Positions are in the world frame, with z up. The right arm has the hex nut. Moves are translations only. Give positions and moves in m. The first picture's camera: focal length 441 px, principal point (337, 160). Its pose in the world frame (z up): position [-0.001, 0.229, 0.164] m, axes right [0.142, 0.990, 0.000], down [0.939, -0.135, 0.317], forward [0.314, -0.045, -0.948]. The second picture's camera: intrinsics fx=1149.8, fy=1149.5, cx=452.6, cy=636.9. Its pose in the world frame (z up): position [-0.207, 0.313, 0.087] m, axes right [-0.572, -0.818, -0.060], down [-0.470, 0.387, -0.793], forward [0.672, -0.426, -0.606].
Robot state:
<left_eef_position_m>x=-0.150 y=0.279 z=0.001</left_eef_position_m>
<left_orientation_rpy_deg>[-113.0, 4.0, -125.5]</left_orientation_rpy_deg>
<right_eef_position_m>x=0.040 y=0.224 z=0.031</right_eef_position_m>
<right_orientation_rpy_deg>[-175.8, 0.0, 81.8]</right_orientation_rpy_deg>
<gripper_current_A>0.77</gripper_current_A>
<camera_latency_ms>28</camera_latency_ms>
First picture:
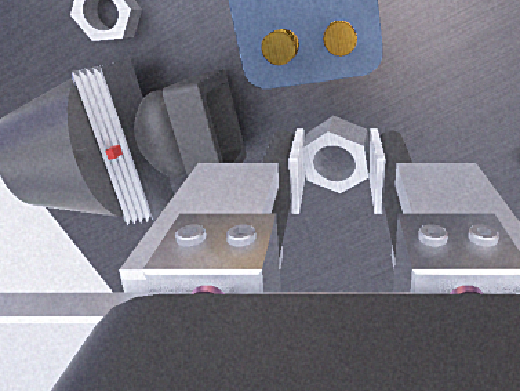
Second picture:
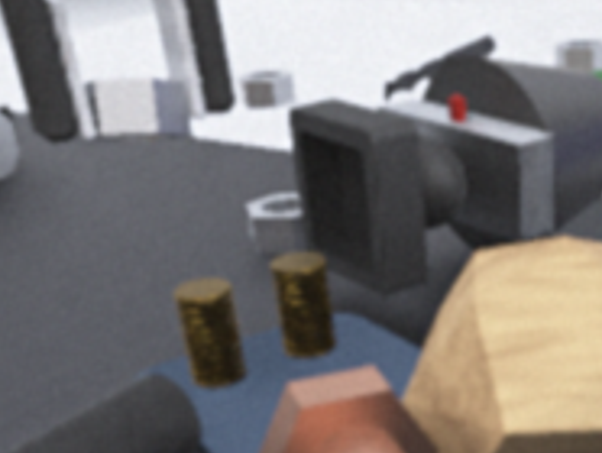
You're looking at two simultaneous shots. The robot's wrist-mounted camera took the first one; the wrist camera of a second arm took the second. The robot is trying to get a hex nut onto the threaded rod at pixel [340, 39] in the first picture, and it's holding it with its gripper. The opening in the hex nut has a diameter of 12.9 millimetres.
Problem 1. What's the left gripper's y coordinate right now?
0.279 m
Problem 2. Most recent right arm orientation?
[-175.8, 0.0, 81.8]
